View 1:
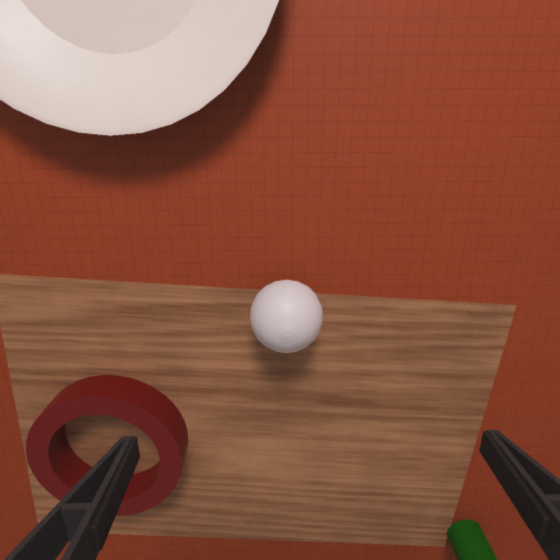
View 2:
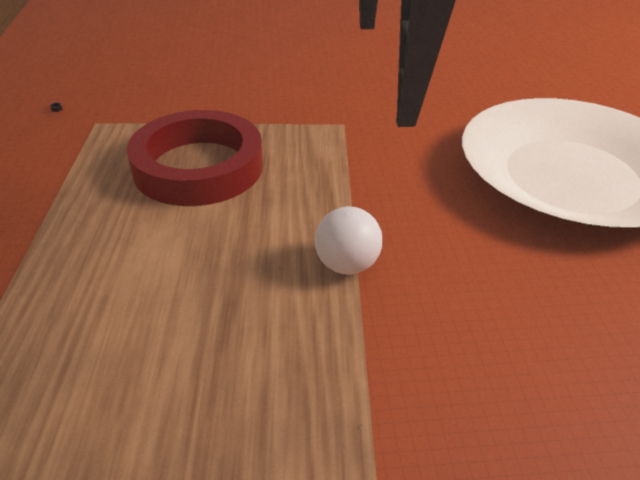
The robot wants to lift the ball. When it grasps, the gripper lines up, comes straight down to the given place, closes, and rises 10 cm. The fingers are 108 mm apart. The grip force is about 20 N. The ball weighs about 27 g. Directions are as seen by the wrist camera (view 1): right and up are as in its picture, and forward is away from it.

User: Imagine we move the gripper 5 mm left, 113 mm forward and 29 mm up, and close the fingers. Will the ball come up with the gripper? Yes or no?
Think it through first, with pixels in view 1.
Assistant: Open fingertips: [197, 318] and [378, 316]
Their height above the table: 26 mm
Way in: clear.
The fingers overlap it by 18 mm from their tips.
Width at the pads: 42 mm
Once gripped, the pads press on it about 10° from head-on.
Weight: about 27 g
Center of mass: [286, 316], 1 mm horizontally from the middle of where it's gripped
The pads can hold that.
Answer: Yes
